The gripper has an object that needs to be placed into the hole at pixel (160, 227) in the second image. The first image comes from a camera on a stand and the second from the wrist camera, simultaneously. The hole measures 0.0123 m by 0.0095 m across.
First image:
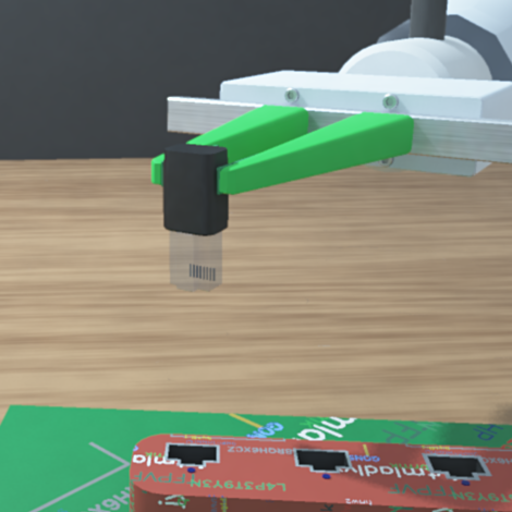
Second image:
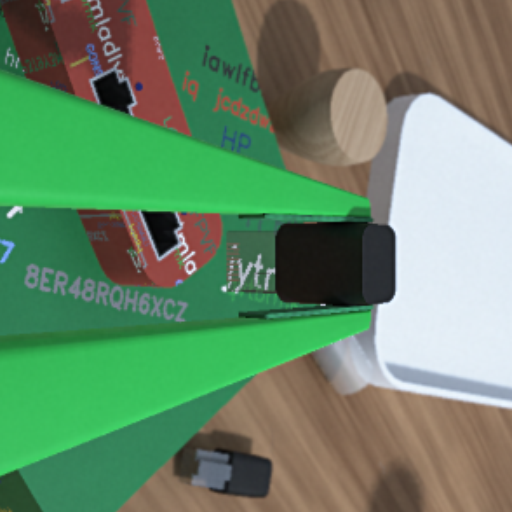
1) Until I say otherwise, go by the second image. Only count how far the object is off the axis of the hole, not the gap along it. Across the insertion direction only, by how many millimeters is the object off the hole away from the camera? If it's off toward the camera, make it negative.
-13.5 mm

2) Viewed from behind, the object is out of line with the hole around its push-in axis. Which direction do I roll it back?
Counterclockwise

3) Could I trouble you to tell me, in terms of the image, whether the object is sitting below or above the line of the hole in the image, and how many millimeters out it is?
Below, 7.4 mm

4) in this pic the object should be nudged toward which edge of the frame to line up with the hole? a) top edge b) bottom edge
a

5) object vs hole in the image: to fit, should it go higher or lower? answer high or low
high
